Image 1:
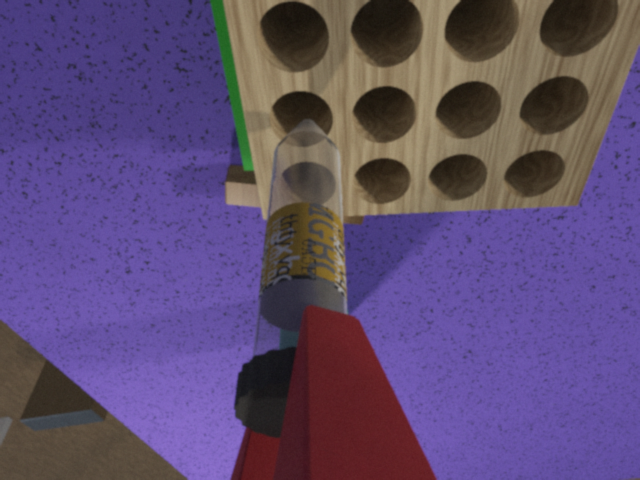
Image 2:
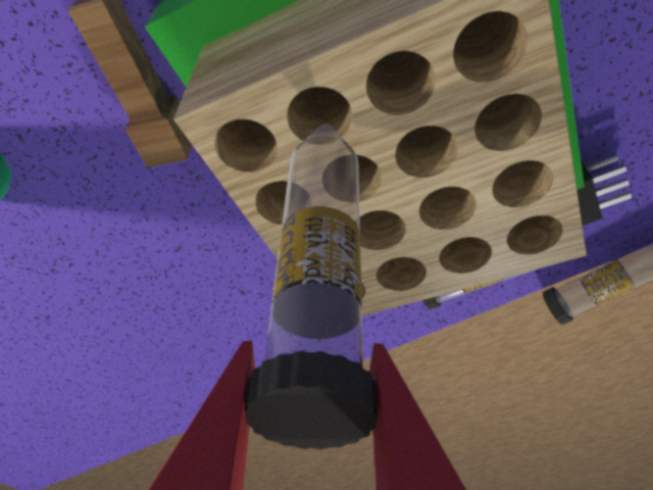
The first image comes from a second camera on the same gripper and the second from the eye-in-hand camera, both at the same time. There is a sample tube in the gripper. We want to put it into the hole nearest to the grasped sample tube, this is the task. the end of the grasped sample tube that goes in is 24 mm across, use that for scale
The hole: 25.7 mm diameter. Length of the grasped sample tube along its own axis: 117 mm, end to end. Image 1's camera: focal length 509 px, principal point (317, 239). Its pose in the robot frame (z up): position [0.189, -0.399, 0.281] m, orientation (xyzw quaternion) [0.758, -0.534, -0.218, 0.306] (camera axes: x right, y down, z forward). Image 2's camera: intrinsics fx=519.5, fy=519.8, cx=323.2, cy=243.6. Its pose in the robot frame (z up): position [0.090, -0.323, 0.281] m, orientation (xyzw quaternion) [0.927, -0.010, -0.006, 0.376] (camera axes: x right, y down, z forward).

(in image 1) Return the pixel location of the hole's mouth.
(301, 120)
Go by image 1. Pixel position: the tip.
(307, 125)
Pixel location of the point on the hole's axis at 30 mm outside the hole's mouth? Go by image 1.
(298, 164)
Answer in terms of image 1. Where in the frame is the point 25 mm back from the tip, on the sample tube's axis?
(306, 165)
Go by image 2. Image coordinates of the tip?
(326, 130)
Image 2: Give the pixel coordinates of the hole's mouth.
(319, 117)
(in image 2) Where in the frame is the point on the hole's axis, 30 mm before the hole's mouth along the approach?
(318, 161)
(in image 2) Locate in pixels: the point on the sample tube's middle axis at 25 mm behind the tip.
(324, 170)
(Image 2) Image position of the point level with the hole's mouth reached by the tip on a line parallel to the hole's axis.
(326, 121)
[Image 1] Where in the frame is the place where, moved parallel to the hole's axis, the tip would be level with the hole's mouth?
(307, 116)
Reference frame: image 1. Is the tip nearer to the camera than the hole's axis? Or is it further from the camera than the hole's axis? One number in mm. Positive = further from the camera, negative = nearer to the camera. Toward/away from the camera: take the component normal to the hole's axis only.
-1.9
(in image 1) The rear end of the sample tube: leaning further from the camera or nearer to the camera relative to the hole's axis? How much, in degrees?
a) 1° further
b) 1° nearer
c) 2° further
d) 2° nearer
c
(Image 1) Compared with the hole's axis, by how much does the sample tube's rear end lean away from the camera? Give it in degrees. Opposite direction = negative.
2
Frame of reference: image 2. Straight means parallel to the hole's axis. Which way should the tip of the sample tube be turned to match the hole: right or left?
Left
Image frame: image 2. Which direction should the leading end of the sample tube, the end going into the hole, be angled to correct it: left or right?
left
